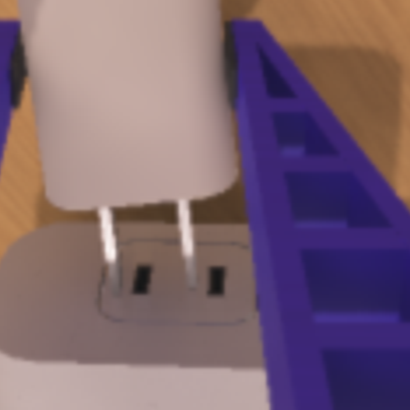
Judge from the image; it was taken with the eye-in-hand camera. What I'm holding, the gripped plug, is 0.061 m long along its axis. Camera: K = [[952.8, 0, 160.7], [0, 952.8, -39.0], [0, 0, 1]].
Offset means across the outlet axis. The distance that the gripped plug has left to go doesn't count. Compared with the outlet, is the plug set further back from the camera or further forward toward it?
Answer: Further forward
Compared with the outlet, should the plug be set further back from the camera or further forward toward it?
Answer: Further back
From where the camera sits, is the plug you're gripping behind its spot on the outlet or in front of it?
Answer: In front
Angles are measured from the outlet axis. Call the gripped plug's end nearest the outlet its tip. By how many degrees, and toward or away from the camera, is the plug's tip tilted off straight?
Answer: 9.8 degrees, toward the camera.
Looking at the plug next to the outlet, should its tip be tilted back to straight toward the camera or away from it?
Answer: Its tip should be tilted back away from the camera.
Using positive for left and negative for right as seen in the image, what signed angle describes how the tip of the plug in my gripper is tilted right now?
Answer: -4.3°
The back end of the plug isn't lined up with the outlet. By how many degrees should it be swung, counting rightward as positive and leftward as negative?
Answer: +4.3°
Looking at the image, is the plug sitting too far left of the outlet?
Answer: Yes
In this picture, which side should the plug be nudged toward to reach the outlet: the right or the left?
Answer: It should be nudged toward the right.
